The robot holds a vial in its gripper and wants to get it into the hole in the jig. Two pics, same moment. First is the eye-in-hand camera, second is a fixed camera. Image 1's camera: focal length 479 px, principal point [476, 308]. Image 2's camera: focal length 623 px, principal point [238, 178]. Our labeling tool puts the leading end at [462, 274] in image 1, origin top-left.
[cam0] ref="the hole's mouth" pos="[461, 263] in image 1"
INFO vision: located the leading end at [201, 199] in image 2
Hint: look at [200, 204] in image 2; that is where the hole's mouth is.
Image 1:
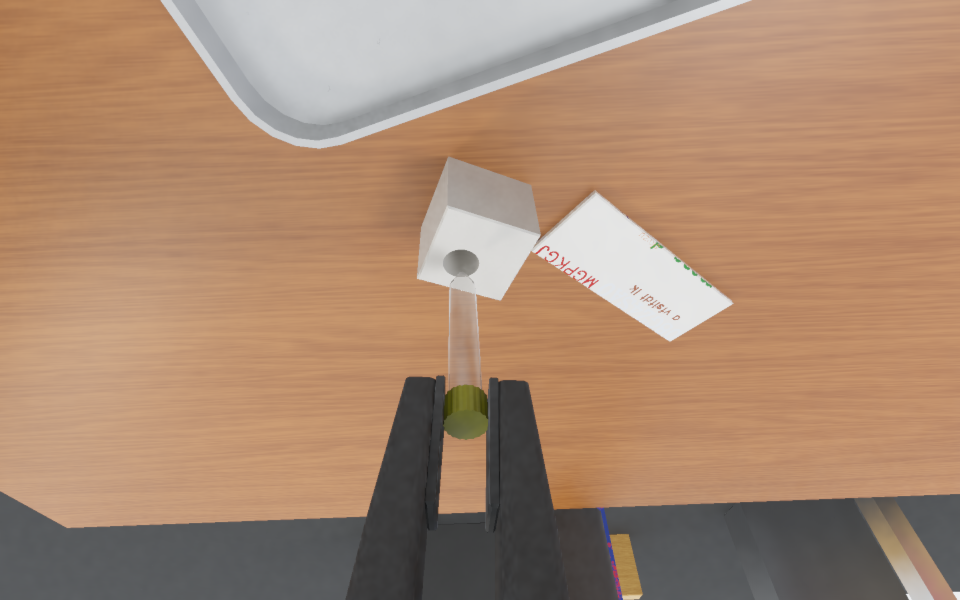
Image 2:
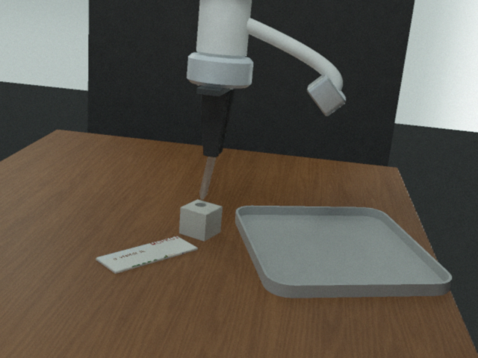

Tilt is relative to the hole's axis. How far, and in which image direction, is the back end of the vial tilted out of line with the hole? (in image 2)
9° to the right
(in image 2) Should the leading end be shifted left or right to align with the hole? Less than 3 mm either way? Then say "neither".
neither
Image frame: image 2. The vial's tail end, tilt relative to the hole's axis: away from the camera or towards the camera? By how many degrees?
2 deg towards
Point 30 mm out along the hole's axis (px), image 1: [461, 332]
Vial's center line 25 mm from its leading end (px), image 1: [463, 323]
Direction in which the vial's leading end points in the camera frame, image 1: [-0.04, -0.60, 0.80]
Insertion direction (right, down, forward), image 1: [-0.03, -0.72, 0.69]
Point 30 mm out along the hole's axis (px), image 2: [202, 177]
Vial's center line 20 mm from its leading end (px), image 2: [205, 182]
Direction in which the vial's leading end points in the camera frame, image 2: [-0.24, 0.91, 0.33]
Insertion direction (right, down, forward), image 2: [-0.08, 0.95, 0.31]
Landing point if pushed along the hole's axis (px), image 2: [201, 205]
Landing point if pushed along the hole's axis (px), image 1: [461, 262]
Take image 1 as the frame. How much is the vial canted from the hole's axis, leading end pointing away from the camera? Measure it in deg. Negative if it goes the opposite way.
9
